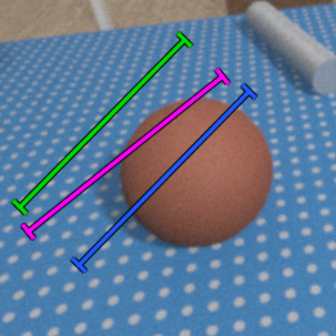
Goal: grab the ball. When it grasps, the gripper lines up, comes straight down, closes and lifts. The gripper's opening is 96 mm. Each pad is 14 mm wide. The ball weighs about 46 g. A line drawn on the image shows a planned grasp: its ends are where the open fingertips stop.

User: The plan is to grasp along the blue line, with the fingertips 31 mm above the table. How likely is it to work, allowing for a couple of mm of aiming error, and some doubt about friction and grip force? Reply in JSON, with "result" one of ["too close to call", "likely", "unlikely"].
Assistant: {"result": "likely"}
